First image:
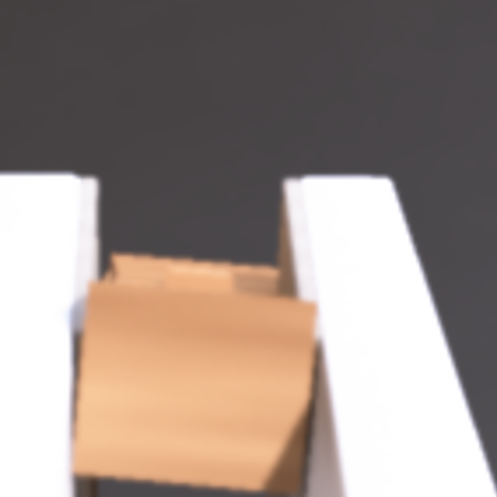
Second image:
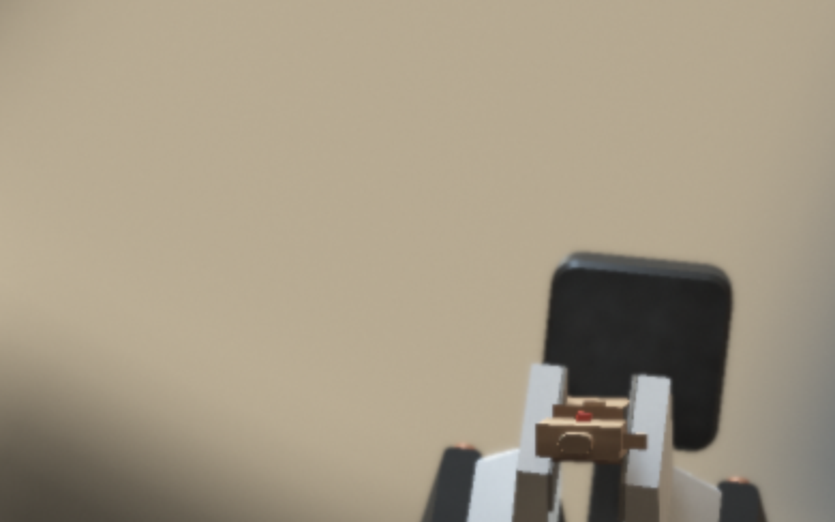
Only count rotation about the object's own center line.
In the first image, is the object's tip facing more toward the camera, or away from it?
Away

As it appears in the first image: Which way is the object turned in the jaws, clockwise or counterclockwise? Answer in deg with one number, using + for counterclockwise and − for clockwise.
-5
